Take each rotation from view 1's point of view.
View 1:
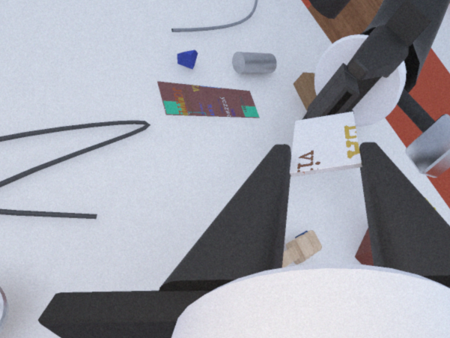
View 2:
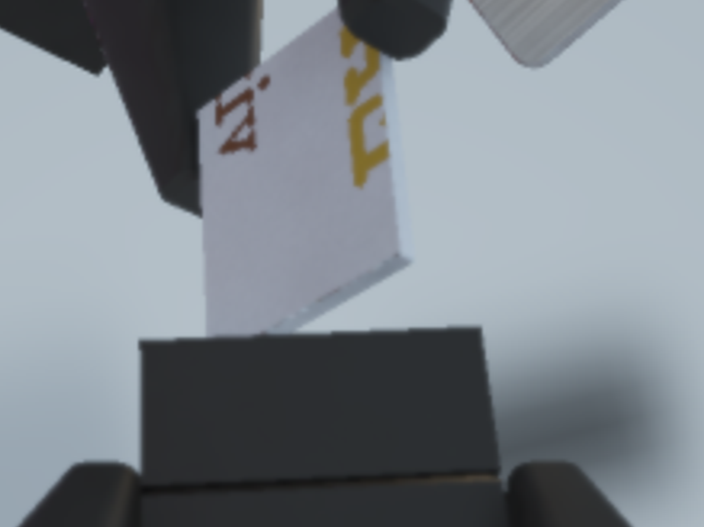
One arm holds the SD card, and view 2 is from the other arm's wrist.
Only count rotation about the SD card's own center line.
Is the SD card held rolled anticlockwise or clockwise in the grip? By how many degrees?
9 degrees anticlockwise

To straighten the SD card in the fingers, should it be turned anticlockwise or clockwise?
clockwise
